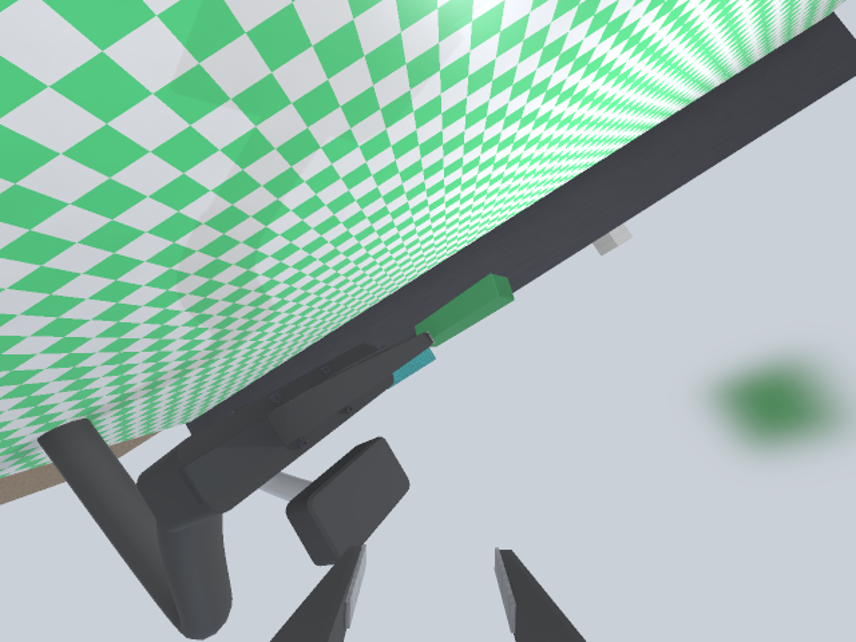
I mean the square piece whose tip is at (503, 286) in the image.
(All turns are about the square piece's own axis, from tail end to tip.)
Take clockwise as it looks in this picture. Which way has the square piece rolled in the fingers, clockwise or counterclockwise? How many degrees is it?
28° clockwise
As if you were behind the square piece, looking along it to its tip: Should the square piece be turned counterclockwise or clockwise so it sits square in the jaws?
Clockwise
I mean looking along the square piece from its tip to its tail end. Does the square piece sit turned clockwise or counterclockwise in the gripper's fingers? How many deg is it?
28° clockwise
